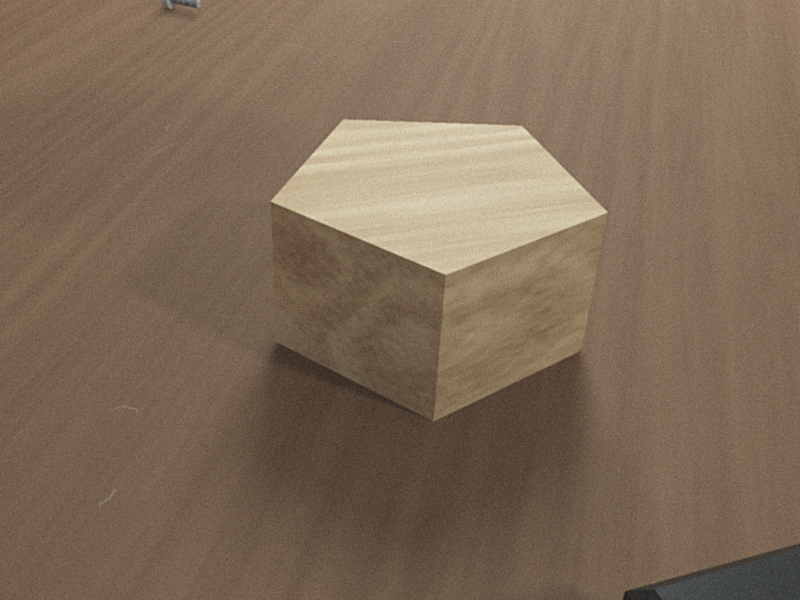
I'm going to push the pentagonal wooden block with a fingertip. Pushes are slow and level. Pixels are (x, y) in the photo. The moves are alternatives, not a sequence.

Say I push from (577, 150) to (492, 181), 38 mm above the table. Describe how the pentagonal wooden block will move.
It slides along with almost no turn.

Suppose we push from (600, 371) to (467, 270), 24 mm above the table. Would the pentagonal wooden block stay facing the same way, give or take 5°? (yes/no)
yes
